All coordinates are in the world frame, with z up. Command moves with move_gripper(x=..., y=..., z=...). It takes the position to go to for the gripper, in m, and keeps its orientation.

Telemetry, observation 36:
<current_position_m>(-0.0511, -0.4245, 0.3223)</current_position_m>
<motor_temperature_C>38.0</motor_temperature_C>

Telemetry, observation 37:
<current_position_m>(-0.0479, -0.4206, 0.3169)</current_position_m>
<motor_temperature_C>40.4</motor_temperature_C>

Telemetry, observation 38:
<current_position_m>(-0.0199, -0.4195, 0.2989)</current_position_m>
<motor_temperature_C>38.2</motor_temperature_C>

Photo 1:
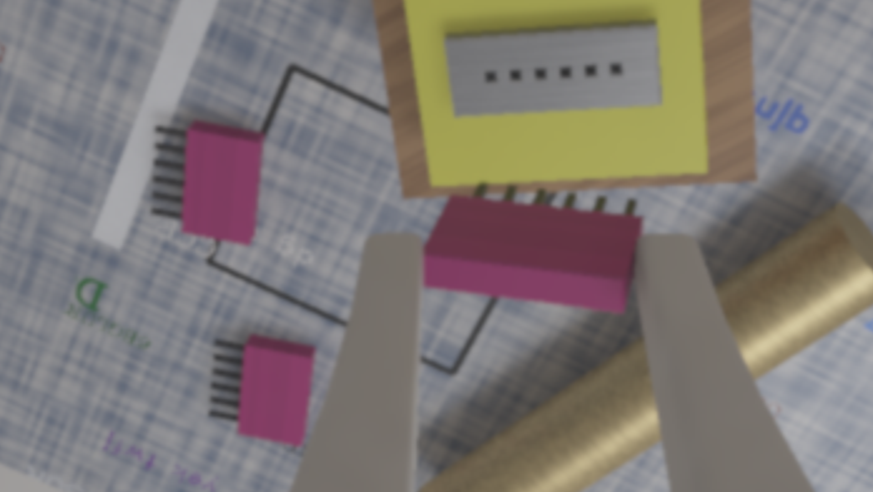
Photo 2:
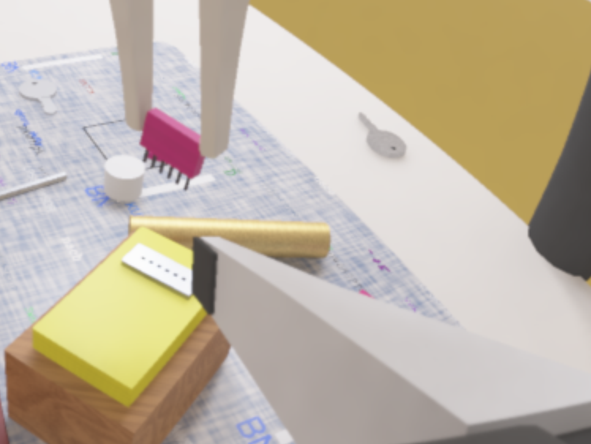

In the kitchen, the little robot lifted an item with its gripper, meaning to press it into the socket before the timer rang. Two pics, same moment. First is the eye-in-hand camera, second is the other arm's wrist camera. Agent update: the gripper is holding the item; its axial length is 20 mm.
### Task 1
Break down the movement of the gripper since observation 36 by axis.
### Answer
(0.0312, 0.0050, -0.0234)
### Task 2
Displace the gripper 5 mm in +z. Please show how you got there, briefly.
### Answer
Now at (-0.0199, -0.4195, 0.2989)
Move by (0.0000, 0.0000, 0.0050)
x: -0.0199 + 0.0000 = -0.0199
y: -0.4195 + 0.0000 = -0.4195
z: 0.2989 + 0.0050 = 0.3039
=> move_gripper(x=-0.0199, y=-0.4195, z=0.3039)
